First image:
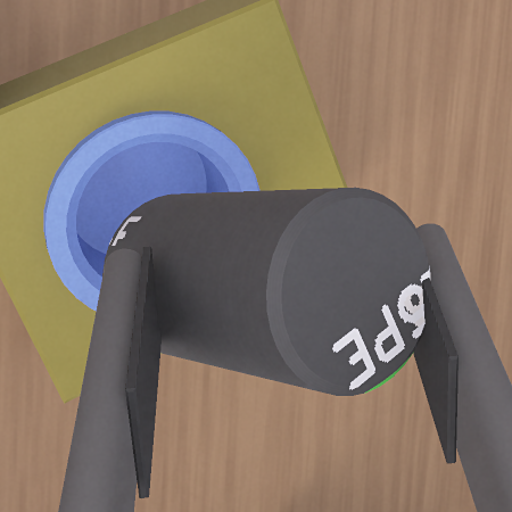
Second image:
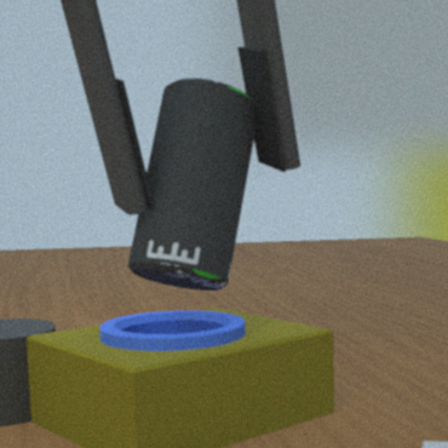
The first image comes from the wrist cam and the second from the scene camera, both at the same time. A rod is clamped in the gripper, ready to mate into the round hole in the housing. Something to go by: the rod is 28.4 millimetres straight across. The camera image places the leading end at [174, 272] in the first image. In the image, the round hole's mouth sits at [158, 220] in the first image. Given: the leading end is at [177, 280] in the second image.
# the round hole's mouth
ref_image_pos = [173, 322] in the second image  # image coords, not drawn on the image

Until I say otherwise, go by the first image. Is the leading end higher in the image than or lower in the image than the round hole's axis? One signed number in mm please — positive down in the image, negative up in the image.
6
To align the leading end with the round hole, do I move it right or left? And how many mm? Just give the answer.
0 mm
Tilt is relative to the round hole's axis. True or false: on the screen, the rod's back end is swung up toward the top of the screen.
True
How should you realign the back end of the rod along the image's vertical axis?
Tilt it down
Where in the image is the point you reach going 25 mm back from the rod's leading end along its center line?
[245, 279]
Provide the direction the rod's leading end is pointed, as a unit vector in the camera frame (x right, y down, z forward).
[-0.61, 0.09, 0.79]
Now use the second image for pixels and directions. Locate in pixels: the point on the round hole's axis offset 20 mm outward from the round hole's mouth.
[171, 254]
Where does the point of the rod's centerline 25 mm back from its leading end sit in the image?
[193, 196]
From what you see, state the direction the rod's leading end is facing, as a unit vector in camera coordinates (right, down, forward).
[-0.15, 0.97, -0.19]
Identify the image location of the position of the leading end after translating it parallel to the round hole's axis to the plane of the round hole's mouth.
[179, 326]
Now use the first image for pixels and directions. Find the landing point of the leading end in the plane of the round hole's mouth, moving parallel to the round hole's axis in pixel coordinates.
[159, 250]
